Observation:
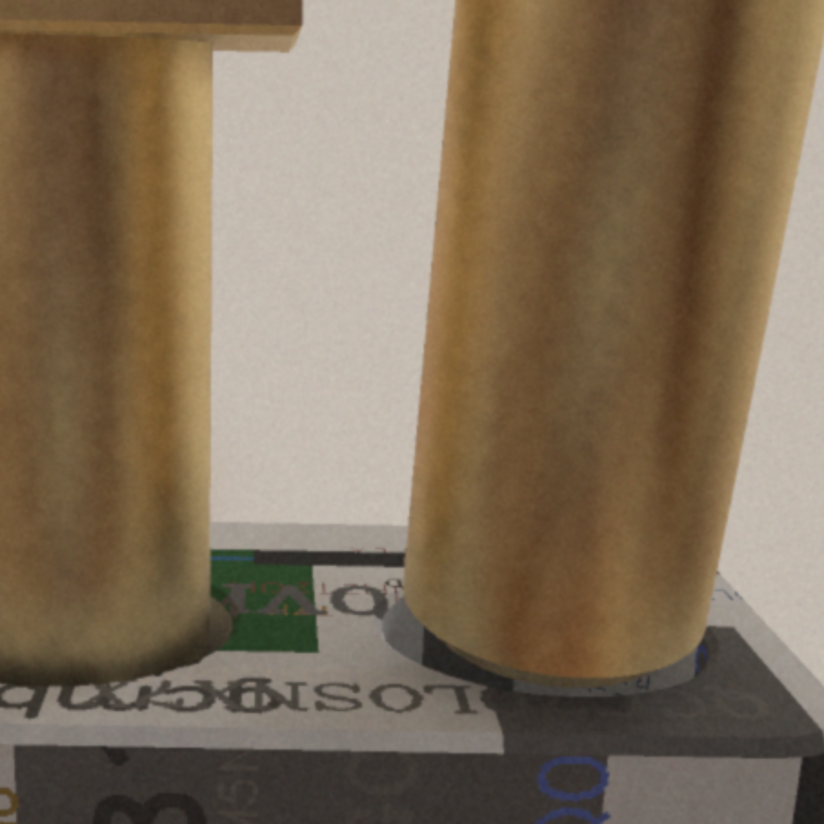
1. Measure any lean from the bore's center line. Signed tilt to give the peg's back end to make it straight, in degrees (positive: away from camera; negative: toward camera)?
+8°
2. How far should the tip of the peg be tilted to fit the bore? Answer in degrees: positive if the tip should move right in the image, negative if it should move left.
+3°
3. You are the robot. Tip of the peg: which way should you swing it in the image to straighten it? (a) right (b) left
a
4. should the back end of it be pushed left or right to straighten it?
left
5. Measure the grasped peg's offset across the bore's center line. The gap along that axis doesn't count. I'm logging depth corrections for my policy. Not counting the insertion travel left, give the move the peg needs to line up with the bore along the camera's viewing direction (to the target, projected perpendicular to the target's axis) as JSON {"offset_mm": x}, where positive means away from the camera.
{"offset_mm": 6.2}
